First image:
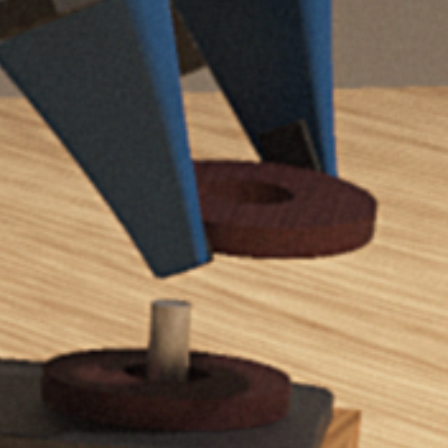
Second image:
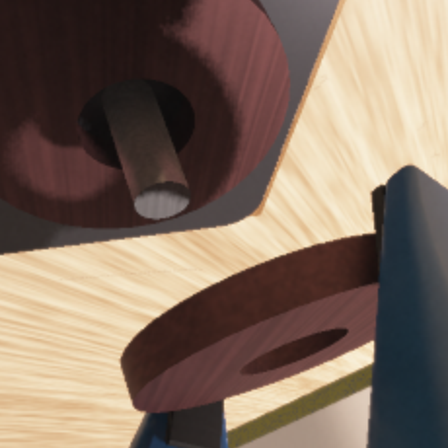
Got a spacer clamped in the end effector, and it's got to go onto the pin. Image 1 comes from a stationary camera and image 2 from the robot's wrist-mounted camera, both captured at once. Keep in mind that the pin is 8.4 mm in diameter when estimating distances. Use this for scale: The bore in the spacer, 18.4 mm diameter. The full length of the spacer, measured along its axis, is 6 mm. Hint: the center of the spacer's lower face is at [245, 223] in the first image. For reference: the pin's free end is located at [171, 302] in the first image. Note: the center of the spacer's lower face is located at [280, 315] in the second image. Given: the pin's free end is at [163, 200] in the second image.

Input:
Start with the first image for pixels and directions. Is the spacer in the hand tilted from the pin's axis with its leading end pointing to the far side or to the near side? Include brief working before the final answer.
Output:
If it were straight, the spacer would be seen about 81° from end-on
It's seen about 75° from end-on
Its rear end leans 81 - 75 = 6° to the near side, so its leading end points to the far side
=> far side

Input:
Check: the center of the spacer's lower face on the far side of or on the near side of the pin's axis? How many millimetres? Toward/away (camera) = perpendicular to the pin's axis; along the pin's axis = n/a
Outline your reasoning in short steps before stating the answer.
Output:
The first image: leading end at [245, 223], pin at [171, 302]
The second image: leading end at [280, 315], pin at [163, 200]
Let g be the gap along the axis, d the offset away from the first image's camera, and s the offset to the right in the first image
s ≈ 13.6 mm
In the first image it looks 16.4 mm out along the axis: 0.98 g + 0.18 d = 16.4
In the second image it looks 22.1 mm out along the axis: 0.8 g - 0.59 d + 0.11 s = 22.1
Solving: g = 18.5 mm, d = -9.8 mm
=> near side, 9.8 mm
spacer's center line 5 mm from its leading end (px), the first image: [247, 199]
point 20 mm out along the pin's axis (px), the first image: [177, 204]
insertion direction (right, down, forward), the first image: [-0.04, 0.96, 0.29]
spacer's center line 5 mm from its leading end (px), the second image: [291, 344]
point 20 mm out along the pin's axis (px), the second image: [203, 318]
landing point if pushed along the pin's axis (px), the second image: [242, 223]
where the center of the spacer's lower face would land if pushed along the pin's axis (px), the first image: [238, 315]

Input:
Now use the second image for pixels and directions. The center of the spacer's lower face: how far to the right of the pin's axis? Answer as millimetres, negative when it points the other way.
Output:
10.6

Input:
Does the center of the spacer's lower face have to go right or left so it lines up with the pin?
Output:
left
